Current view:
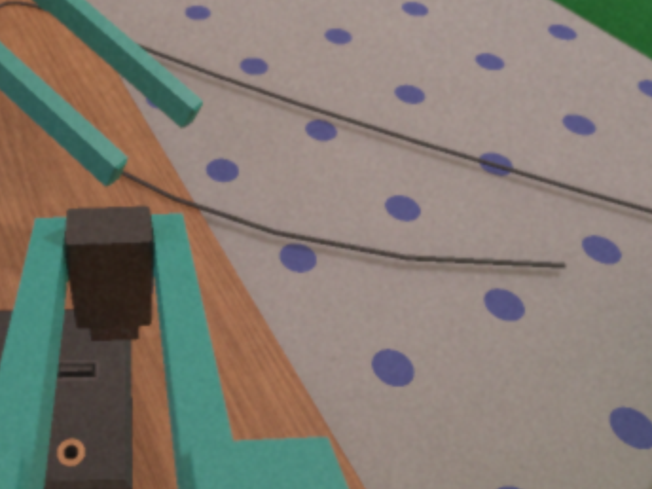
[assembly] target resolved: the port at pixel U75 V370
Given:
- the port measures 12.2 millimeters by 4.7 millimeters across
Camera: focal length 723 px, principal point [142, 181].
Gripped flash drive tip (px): [114, 332]
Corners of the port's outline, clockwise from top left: [55, 363], [96, 363], [95, 377], [54, 377]
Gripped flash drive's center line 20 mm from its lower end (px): [112, 295]
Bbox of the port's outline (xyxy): [54, 363, 96, 377]
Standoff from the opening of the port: 38.9 mm
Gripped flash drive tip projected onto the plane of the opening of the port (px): [118, 403]
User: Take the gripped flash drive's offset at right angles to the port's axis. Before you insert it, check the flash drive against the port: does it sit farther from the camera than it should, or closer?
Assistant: Closer
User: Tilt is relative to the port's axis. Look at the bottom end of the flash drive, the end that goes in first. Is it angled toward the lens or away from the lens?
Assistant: away
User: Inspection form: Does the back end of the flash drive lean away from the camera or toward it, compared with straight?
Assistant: The back end leans 6.6° toward the camera.
